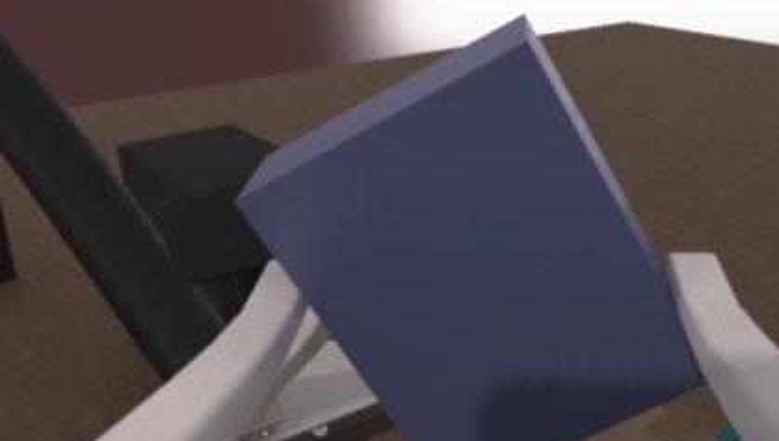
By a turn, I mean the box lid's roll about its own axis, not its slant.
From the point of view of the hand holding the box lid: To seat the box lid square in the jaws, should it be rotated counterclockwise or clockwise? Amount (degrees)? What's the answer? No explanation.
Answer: 28.0° clockwise
